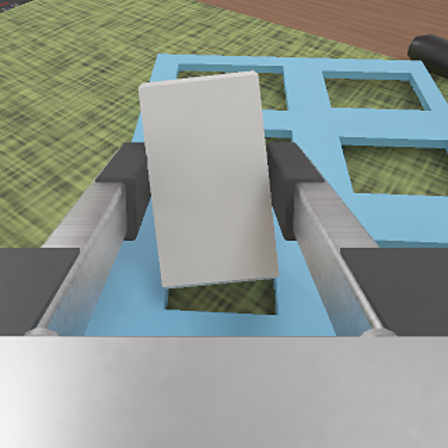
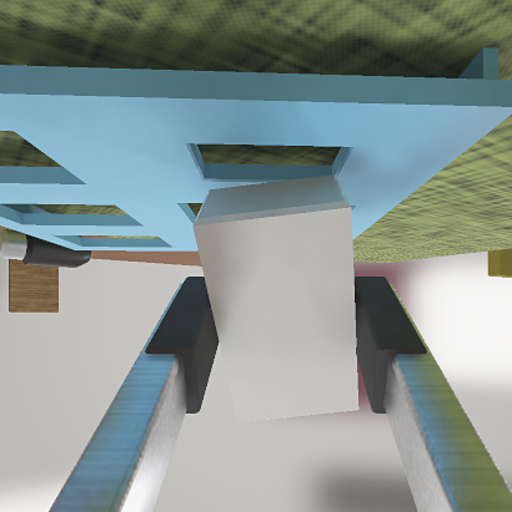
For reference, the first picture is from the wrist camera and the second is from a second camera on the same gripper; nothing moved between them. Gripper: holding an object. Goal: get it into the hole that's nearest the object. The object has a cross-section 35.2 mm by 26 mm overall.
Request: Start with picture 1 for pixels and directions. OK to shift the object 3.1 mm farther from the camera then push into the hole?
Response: No. Swing the object's tail end 7.5° right and 30.9° closer to the camera, pivoting on its leading end. Turn it 3.1° clockwise, as seen from its tail end. Then make that move, and slide it straight in.

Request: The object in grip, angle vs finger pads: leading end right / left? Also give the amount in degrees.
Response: 6.4° right

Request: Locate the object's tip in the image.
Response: (221, 268)

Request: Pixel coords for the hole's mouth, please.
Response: (222, 275)

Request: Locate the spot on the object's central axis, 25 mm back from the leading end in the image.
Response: (212, 193)

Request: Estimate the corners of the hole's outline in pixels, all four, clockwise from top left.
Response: (174, 242), (273, 247), (277, 314), (164, 308)

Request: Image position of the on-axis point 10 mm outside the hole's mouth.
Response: (222, 256)

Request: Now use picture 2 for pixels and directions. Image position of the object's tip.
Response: (270, 194)

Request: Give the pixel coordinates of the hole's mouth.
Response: (269, 166)

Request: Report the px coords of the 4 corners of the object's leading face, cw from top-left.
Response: (210, 189), (332, 174), (345, 200), (197, 218)

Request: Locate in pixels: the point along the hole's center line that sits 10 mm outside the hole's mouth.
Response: (269, 205)

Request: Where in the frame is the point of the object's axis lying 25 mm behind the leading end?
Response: (282, 285)

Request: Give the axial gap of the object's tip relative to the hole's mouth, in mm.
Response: 8.0

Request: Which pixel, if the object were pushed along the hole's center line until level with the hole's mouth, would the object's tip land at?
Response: (270, 161)

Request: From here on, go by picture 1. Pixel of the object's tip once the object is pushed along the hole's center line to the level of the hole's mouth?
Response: (221, 283)
